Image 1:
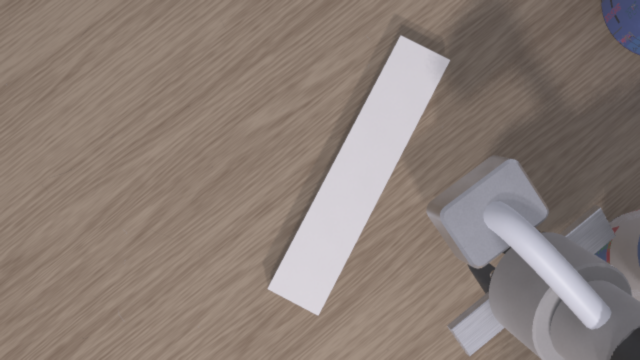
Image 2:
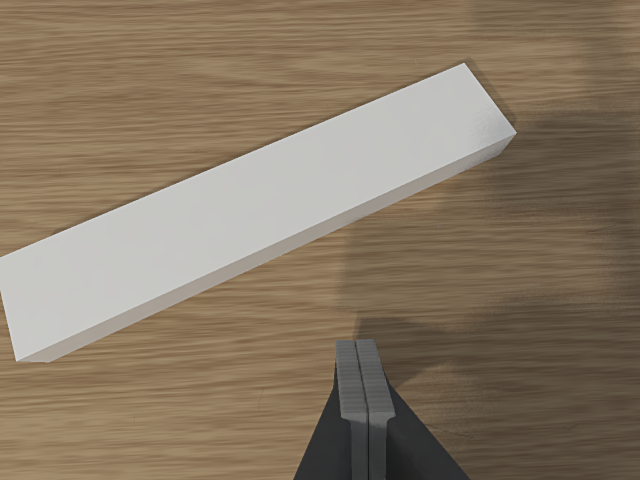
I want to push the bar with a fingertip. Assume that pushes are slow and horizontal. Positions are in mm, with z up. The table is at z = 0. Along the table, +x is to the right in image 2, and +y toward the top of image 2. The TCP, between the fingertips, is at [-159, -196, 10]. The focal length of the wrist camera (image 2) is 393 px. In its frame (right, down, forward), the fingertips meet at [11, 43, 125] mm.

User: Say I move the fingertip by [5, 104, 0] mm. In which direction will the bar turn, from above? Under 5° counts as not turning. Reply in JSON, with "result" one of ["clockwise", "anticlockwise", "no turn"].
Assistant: {"result": "anticlockwise"}

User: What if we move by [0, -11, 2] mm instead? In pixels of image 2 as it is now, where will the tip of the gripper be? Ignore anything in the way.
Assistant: [356, 414]
